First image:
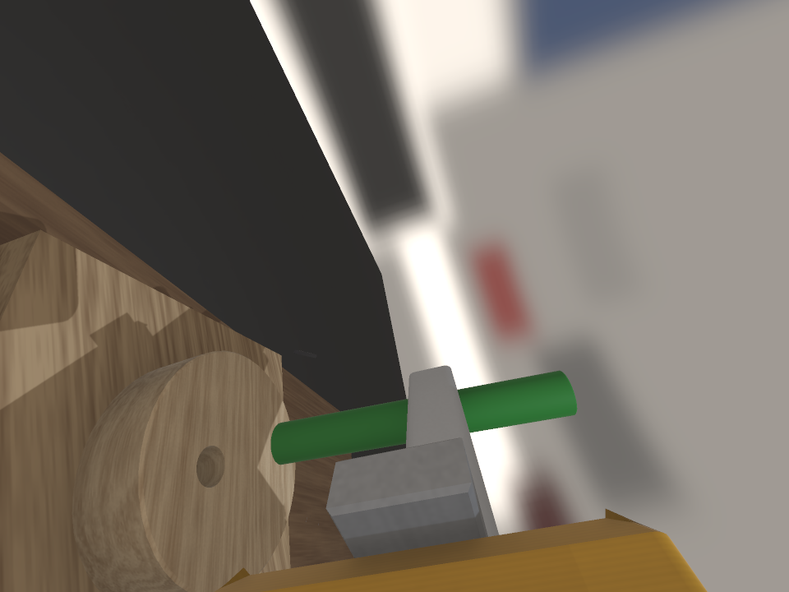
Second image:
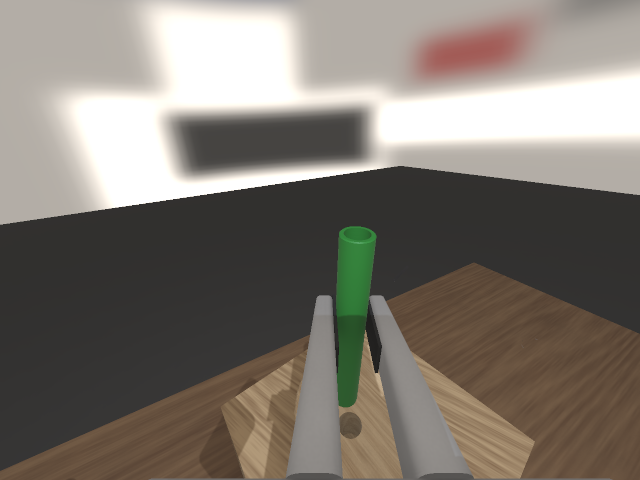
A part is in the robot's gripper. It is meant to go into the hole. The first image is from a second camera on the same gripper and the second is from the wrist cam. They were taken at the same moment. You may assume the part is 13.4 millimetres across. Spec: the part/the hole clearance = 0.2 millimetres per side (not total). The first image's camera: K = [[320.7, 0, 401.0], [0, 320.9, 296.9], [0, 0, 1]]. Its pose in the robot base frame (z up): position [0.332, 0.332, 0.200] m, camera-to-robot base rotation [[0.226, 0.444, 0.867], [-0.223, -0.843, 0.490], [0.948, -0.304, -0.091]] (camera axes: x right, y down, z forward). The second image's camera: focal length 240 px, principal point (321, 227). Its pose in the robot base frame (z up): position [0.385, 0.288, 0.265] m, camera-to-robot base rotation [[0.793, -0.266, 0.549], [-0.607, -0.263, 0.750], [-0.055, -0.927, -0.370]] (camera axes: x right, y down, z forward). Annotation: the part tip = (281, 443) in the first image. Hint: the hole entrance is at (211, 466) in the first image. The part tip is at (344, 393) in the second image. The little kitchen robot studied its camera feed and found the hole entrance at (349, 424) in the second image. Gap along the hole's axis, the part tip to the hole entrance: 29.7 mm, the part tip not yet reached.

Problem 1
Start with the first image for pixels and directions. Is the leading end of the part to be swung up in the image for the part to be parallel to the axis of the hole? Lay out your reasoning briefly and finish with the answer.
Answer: Leading end at (281, 443)
50 mm back along its center line: (423, 417)
If it were straight, that would be at (420, 403)
The difference has a component of 14.8 px down in the image
At about 3.24 px/mm, that's 14.8 / 3.24 = 4.6 mm
Its tail end leans asin(4.6 / 50) = 5° that way, so its leading end points up in the image
Answer: no

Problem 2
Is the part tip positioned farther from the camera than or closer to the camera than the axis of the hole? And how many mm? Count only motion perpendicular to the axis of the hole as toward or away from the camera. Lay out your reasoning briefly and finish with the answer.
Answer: The first image: leading end at (281, 443), hole at (211, 466)
The second image: leading end at (344, 393), hole at (349, 424)
Let g be the gap along the axis, d the offset away from the first image's camera, and s the offset downward in the first image
s ≈ -0.9 mm
In the first image it looks 21.0 mm out along the axis: 0.77 g + 0.64 d = 21.0
In the second image it looks -2.5 mm across the axis (right is positive): 0.6 d + 0.8 s = -2.5
Solving: g = 29.7 mm, d = -3.0 mm
Answer: 3.0 mm closer

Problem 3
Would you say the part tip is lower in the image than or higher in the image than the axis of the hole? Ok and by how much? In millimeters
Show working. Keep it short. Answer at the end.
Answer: Leading end at (281, 443), hole at (211, 466)
Gap along the axis ≈ 29.7 mm
Pushed straight in, it lands at (204, 465)
Its miss has a component of 2.6 px up in the image
Scale that way ≈ 3.03 px/mm
Offset = 2.6 / 3.03 = 0.9 mm
Answer: 0.9 mm higher

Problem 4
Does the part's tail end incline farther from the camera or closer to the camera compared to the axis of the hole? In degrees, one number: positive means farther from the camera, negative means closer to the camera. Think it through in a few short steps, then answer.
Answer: If it were straight, the part would be seen about 60° from end-on
It's seen about 59° from end-on
Its tail end leans 60 - 59 = 1° closer to the camera, so its leading end points farther from the camera
Answer: -1
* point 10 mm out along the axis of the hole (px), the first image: (236, 458)
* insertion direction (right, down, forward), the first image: [-0.95, 0.30, 0.09]
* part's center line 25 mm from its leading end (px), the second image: (347, 362)
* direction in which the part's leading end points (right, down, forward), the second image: [-0.01, 0.90, 0.43]
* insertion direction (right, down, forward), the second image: [0.06, 0.93, 0.37]
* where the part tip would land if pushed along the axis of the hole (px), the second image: (345, 428)

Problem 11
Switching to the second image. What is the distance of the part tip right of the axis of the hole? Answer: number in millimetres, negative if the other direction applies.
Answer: -2.5

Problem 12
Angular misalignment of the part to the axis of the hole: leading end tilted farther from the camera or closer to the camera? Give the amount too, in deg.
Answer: 4° farther

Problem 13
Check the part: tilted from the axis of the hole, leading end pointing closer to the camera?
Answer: no
